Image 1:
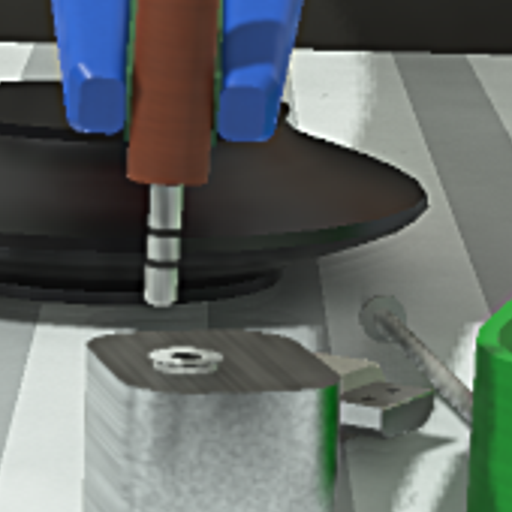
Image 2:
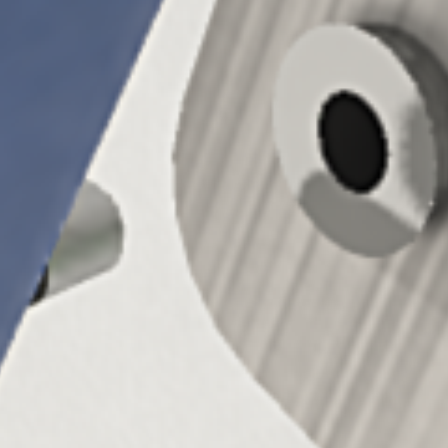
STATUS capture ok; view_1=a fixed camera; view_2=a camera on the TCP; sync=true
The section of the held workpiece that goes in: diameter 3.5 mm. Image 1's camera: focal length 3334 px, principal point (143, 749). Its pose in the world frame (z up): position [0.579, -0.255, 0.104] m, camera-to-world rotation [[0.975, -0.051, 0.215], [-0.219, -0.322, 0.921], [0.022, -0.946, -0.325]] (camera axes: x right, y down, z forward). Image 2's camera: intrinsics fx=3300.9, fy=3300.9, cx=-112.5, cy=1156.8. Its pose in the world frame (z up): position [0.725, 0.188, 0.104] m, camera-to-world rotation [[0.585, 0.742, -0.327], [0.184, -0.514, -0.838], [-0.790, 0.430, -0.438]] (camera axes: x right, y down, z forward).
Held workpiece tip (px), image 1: (160, 303)
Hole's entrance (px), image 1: (186, 356)
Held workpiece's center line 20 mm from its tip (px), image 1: (170, 124)
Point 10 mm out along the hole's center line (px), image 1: (188, 269)
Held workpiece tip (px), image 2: (102, 220)
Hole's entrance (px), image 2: (353, 142)
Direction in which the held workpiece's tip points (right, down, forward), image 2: [0.77, -0.46, 0.44]
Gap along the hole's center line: 7.1 mm
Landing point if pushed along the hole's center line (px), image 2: (245, 163)
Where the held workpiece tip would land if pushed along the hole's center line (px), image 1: (158, 366)

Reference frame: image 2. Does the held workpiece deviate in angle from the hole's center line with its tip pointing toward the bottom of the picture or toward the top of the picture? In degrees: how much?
2 deg up

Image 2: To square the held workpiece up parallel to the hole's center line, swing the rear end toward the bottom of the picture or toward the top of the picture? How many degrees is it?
2 deg up

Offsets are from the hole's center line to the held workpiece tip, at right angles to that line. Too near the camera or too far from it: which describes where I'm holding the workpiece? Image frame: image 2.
Too far from it.

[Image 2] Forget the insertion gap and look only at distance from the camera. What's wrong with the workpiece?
Too far from the camera.

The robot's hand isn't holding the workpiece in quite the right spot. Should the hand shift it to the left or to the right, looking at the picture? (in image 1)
It should shift it to the right.

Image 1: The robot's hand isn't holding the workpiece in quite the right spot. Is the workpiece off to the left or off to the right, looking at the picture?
It's off to the left.

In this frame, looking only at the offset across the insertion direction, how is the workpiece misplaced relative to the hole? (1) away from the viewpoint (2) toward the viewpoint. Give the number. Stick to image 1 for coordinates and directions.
2

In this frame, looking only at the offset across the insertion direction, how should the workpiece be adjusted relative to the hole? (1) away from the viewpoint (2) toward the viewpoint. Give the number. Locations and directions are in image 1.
1
